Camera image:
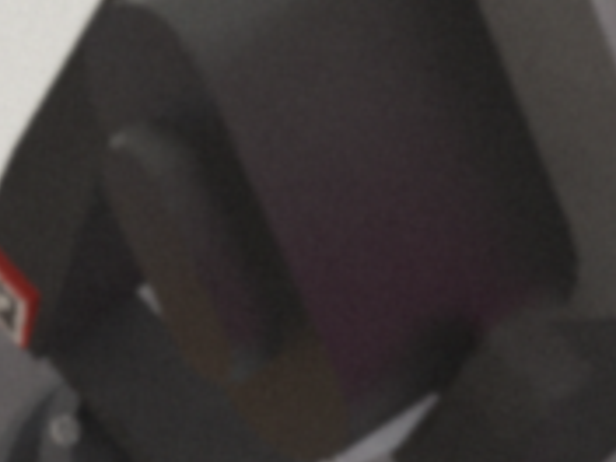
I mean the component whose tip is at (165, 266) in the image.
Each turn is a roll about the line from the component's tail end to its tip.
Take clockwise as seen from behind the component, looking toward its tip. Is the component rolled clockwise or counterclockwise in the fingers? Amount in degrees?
30.6° counterclockwise
